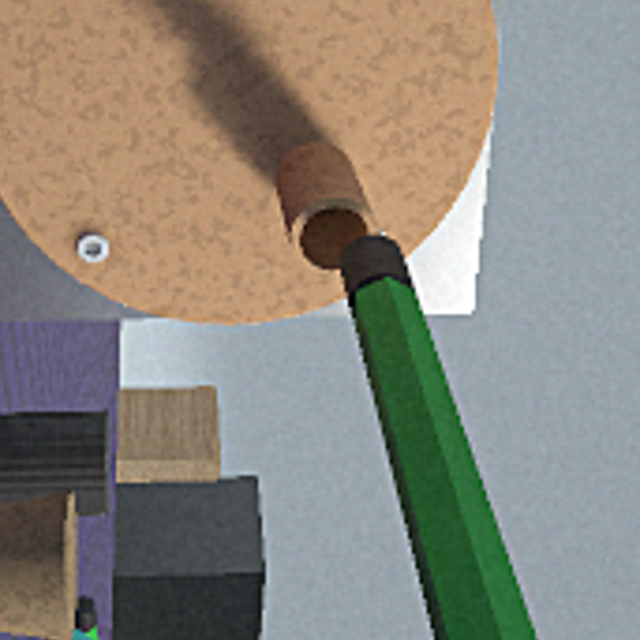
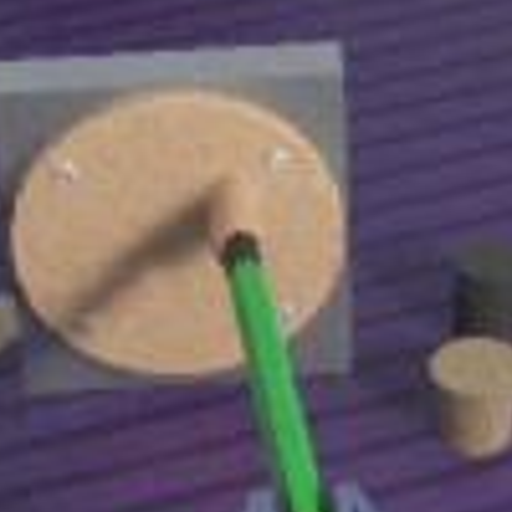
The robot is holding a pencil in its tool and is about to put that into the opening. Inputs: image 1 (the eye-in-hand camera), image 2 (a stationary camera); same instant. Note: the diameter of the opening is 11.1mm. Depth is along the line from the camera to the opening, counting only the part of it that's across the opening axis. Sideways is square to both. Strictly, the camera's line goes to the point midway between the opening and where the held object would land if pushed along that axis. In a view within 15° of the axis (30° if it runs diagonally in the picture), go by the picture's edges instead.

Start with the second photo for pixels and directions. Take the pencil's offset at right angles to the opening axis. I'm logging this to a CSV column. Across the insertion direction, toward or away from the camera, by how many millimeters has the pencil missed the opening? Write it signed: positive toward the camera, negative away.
4.6
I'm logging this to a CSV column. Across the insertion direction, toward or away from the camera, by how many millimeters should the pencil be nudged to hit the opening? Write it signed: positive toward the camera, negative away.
-4.6
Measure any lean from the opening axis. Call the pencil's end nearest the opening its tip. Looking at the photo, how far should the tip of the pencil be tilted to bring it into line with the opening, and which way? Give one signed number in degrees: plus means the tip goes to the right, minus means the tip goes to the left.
6°
